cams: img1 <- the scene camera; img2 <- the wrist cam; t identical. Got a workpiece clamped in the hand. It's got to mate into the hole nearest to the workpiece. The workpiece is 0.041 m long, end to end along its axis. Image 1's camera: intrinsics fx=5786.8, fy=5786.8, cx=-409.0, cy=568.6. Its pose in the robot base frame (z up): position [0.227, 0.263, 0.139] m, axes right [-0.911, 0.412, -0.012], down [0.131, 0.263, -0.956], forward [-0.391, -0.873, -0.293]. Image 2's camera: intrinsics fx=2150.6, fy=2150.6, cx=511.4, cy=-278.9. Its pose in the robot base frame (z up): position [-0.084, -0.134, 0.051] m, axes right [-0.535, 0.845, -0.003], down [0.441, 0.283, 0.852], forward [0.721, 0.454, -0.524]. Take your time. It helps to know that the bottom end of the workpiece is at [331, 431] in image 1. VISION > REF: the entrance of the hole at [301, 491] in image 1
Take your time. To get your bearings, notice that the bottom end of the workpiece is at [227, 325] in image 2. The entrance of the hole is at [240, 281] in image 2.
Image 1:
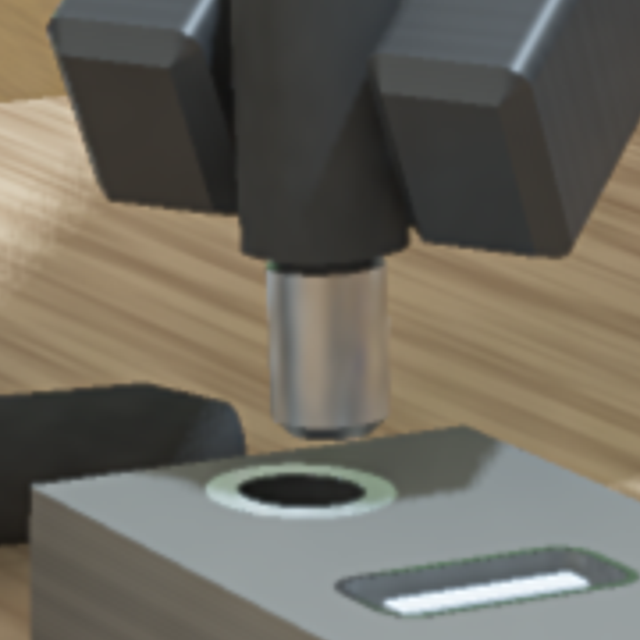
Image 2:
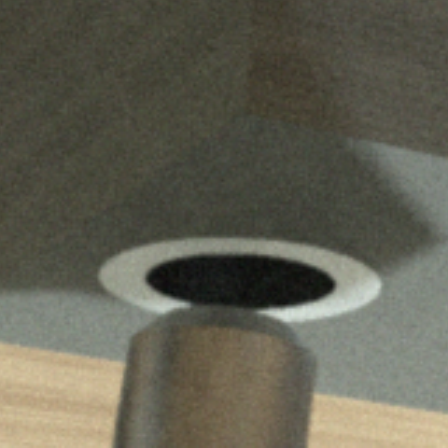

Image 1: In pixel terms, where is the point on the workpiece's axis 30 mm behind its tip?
[317, 30]
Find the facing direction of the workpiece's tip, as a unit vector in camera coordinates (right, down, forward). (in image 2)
[0.07, -0.85, 0.52]
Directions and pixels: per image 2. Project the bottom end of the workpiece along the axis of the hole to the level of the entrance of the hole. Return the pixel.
[232, 252]
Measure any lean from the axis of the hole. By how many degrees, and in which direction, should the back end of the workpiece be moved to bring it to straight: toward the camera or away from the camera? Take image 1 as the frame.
2°, toward the camera
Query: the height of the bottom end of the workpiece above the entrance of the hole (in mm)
3.5 mm
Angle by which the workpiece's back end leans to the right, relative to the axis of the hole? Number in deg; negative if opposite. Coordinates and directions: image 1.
-3
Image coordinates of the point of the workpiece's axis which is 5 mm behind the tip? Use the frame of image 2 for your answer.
[211, 433]
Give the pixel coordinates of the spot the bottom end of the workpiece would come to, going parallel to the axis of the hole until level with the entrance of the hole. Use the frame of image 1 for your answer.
[330, 476]
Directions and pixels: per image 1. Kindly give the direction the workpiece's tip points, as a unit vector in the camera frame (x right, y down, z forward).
[0.07, 0.96, 0.25]
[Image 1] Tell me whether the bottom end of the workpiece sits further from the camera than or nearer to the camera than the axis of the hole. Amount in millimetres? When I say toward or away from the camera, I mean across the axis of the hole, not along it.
further, 4.1 mm
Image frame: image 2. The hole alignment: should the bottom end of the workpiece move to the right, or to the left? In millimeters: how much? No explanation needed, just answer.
right, 0.5 mm
